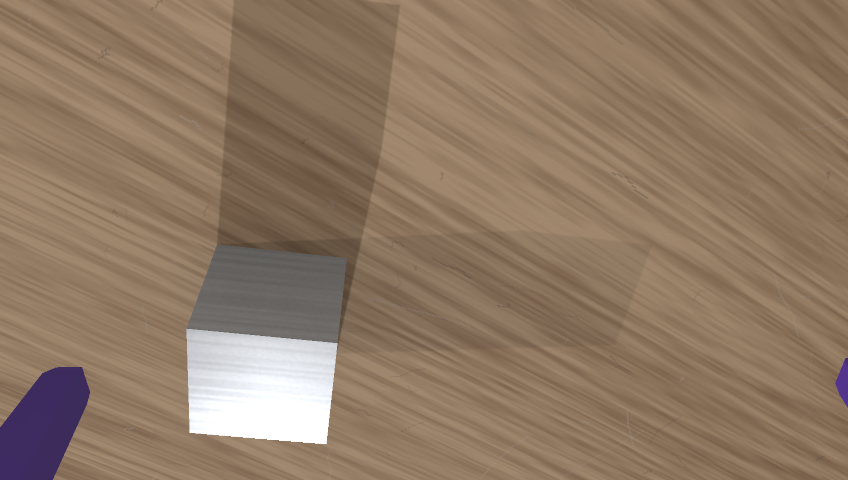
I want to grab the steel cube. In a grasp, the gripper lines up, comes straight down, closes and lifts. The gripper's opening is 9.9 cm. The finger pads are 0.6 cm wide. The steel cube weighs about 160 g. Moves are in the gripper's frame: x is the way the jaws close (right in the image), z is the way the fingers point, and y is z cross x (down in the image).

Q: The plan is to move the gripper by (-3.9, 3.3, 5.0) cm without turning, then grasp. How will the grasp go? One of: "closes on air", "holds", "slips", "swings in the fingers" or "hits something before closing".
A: holds
